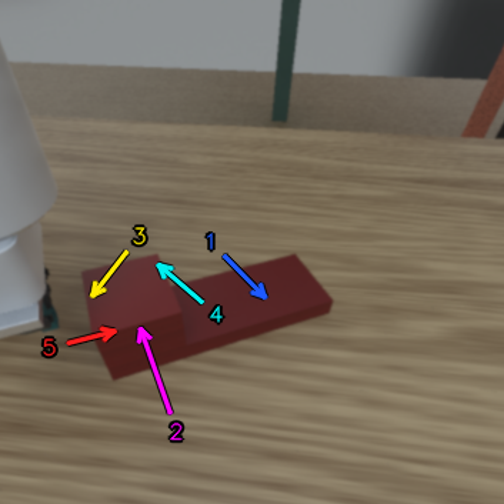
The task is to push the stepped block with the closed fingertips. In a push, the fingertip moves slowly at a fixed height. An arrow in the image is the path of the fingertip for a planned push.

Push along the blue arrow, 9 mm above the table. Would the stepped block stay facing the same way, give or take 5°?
No
